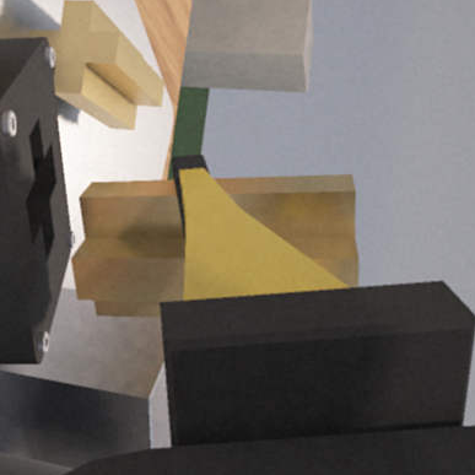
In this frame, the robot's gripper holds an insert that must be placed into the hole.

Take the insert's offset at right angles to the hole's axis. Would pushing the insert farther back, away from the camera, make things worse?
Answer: Yes
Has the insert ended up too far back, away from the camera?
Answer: Yes
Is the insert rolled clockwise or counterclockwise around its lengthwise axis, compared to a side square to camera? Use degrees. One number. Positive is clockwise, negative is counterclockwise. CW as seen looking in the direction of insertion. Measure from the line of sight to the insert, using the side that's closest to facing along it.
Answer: -25
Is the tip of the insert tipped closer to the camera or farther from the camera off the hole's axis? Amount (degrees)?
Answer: 10° farther
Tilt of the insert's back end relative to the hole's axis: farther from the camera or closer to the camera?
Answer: Closer
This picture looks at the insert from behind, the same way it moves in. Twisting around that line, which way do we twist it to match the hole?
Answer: Counterclockwise.
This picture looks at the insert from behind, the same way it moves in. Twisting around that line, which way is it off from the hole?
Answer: Clockwise.
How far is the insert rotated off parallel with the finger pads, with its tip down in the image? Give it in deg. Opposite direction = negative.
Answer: 2
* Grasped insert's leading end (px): x=94, y=249
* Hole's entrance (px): x=42, y=190
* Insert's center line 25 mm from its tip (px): x=185, y=249
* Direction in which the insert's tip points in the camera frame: [-0.97, 0.02, 0.25]
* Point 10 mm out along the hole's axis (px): x=80, y=189
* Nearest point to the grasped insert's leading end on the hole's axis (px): x=89, y=189
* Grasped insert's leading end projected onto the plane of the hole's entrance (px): x=48, y=250
